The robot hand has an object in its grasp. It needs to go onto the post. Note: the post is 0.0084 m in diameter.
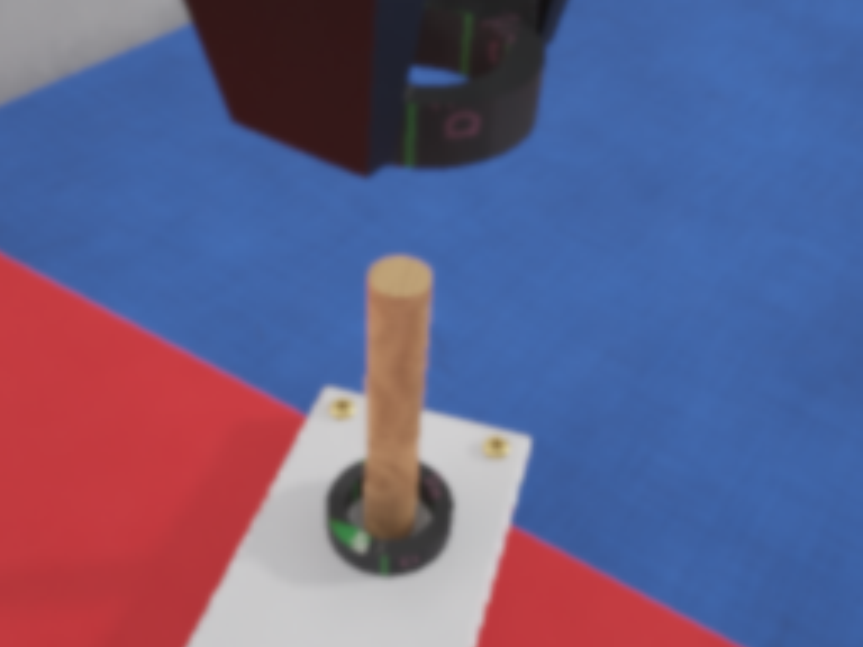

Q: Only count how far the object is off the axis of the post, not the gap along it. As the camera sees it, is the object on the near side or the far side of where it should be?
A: the near side
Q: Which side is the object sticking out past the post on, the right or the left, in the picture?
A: right
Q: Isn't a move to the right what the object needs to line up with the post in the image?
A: No
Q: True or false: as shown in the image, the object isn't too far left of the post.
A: True
